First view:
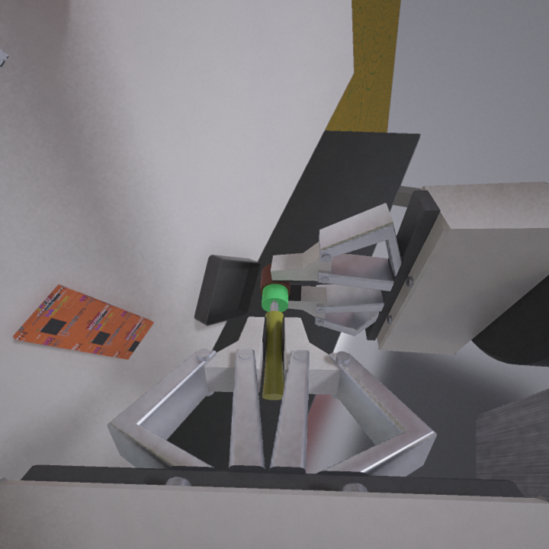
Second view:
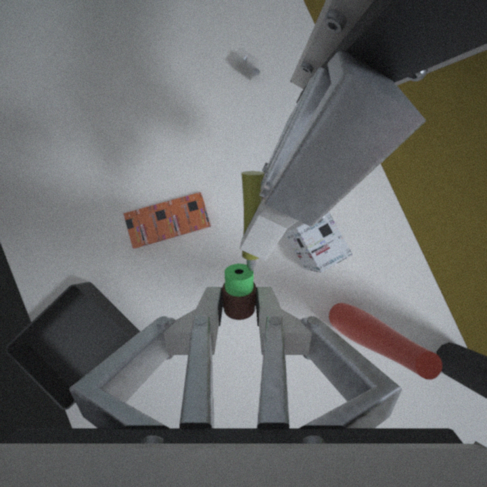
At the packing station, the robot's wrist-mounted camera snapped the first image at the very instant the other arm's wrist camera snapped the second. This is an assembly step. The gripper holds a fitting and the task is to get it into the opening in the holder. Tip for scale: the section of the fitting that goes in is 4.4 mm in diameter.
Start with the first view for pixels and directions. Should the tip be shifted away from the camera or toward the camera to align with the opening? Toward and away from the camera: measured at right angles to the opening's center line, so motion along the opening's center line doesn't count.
away
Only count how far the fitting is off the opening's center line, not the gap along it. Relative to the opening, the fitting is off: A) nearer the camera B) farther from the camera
A
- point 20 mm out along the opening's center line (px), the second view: [238, 234]
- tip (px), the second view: [250, 269]
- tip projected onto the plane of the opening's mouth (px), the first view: [274, 299]
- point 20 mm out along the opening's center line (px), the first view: [274, 340]
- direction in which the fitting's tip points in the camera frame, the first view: [0.01, -0.75, 0.66]
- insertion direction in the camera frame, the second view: [0.00, 0.89, 0.46]
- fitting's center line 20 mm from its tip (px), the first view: [274, 336]
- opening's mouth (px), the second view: [239, 271]
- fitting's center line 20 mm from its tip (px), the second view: [251, 232]
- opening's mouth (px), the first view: [274, 305]
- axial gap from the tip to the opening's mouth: 1 mm
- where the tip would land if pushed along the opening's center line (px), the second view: [250, 271]
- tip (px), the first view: [274, 301]
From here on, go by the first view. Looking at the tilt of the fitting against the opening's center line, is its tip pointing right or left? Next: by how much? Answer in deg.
left, 1°
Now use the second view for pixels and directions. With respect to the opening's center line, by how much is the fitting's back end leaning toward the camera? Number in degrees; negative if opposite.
1
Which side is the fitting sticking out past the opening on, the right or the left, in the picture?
right
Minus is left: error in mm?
6 mm
